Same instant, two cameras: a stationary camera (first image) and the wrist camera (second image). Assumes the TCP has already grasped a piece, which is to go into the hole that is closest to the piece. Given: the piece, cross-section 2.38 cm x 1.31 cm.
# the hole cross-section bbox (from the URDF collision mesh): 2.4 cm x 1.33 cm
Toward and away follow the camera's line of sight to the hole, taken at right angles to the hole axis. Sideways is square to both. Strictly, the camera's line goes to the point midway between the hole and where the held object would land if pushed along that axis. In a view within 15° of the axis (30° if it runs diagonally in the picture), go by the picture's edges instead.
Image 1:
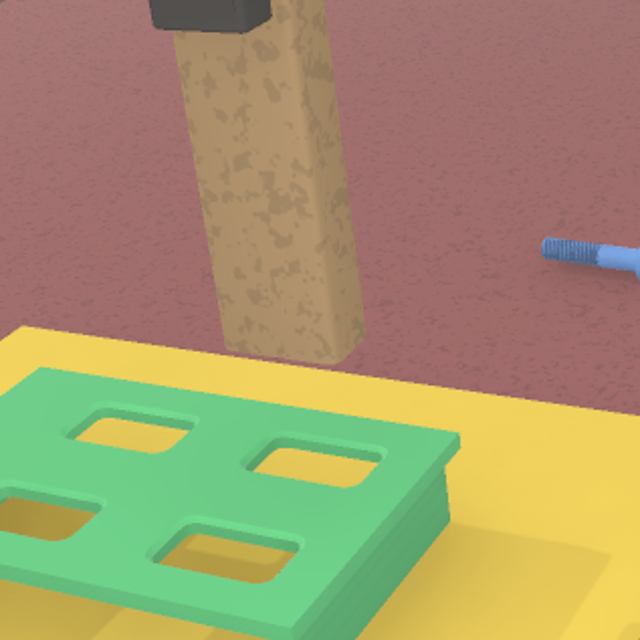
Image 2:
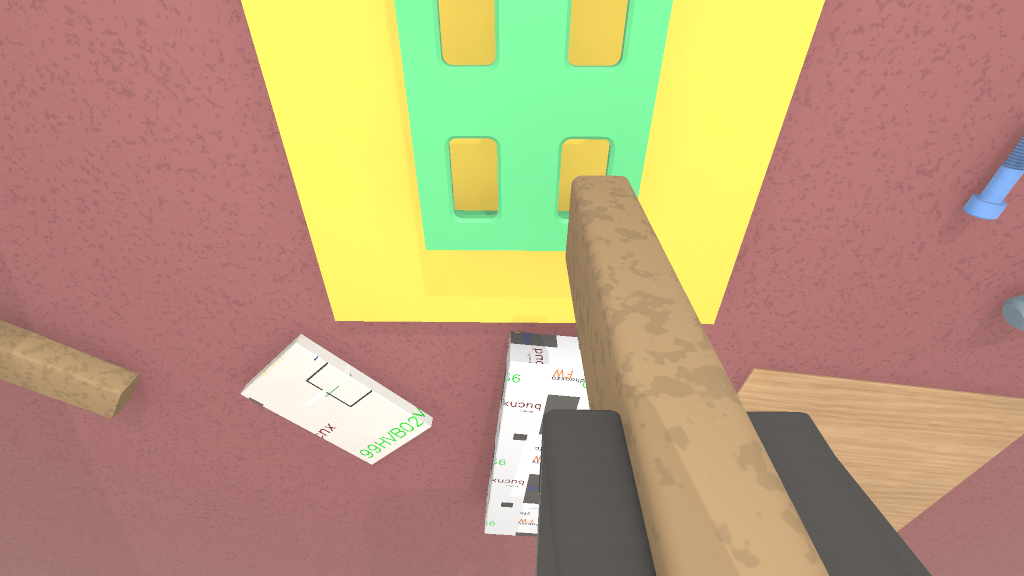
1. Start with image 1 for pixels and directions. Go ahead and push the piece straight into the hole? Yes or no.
Yes. It's lined up and straight, so push it straight in.
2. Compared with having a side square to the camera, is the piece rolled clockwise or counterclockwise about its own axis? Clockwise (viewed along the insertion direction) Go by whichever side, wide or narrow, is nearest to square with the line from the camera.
Clockwise
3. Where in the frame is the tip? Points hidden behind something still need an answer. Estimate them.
(296, 341)
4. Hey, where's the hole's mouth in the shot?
(313, 457)
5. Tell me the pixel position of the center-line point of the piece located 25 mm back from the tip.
(277, 213)
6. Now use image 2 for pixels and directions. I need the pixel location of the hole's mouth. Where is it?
(583, 182)
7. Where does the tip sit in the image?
(595, 222)
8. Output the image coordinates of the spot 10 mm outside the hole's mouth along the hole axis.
(587, 197)
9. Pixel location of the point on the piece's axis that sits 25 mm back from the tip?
(613, 282)
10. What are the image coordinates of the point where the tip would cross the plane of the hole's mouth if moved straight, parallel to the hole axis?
(583, 182)
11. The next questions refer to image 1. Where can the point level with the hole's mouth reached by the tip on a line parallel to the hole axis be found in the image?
(313, 457)
